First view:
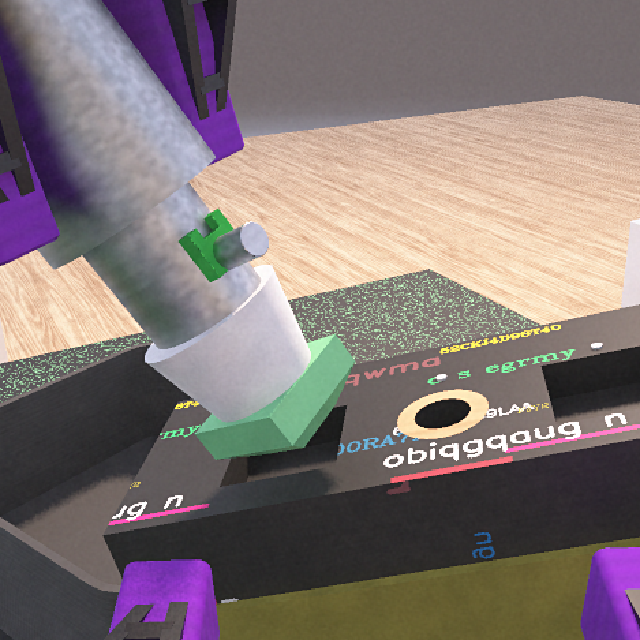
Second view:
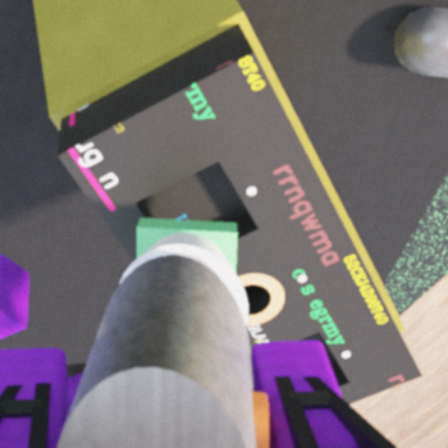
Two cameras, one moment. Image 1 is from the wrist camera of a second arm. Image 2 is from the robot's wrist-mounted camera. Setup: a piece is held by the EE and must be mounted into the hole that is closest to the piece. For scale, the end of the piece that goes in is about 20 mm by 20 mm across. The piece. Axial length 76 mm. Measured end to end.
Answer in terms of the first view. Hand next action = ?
Swing the piece's rear end 18° to the right and 4° nearer to the camera, pivoting on its leading end. Turn it 29° anticlockwise, as seen from its rear end. Move the piece 3.0 mm to the left and 6.9 mm further from the camera. Then guide it straight in.
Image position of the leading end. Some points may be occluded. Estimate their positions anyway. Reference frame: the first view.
(299, 429)
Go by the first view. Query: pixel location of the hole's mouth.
(286, 444)
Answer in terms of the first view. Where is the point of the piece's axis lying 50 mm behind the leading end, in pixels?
(106, 183)
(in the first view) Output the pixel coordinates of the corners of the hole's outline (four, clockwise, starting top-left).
(244, 425), (347, 404), (335, 465), (219, 487)
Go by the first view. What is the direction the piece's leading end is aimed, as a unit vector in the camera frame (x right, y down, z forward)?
[0.56, 0.77, 0.29]
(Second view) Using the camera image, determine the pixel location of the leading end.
(187, 257)
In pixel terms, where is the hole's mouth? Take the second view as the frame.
(197, 216)
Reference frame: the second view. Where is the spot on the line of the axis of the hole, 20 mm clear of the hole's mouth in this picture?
(211, 274)
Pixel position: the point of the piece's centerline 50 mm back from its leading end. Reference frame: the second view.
(170, 386)
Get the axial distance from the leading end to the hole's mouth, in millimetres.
5.3 mm
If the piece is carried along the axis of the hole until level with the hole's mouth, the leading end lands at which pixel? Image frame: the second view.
(185, 242)
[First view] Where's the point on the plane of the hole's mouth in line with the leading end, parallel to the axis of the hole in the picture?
(309, 456)
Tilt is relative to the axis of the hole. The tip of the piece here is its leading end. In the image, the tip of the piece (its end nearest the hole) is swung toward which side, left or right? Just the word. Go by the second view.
right
